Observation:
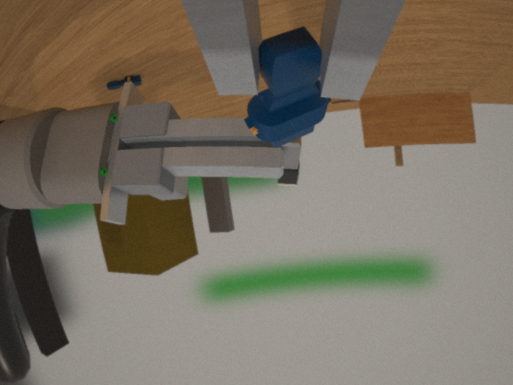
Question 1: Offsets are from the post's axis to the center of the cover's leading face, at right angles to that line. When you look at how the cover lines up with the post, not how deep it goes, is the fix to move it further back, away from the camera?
Yes
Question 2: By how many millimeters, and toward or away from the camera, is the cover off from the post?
4 mm toward the camera.
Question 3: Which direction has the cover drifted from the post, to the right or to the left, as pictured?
It has drifted to the left.
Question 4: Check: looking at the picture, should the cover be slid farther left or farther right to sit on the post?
Farther right
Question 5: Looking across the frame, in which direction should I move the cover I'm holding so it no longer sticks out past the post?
To the right.
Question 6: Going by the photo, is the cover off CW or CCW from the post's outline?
It's off 28.6° CCW.
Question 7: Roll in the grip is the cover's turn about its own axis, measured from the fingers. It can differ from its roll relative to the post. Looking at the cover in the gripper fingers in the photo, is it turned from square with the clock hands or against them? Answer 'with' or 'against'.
against
